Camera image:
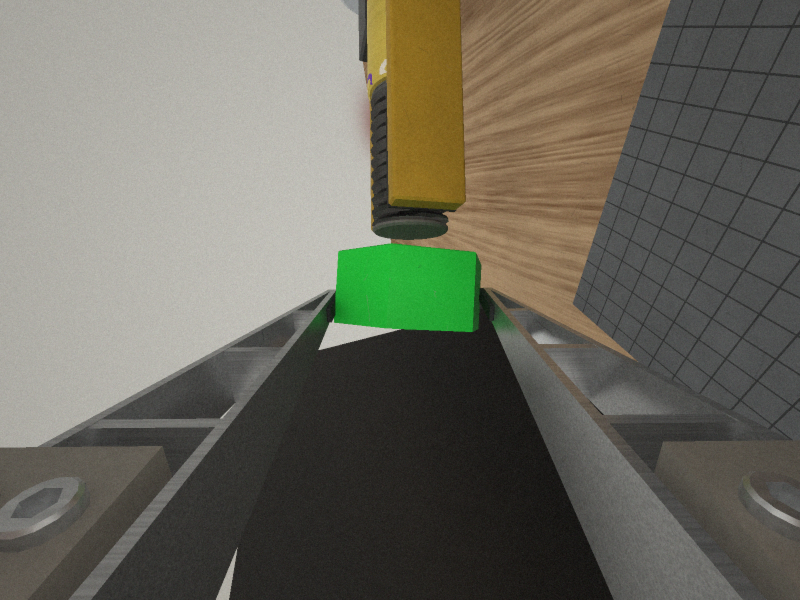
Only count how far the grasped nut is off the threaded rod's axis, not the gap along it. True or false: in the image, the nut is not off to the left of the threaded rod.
True

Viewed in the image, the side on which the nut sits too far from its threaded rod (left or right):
Right

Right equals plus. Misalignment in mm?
0.9 mm

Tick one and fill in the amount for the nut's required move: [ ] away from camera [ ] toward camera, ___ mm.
Away from camera, 2.2 mm

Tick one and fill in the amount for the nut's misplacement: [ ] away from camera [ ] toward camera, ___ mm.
Toward camera, 2.2 mm

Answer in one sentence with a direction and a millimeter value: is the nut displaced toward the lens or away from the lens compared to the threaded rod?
It is displaced 2.2 mm toward the lens.

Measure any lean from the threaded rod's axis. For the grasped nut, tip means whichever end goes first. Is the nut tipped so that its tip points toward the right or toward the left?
Its tip points toward the right.
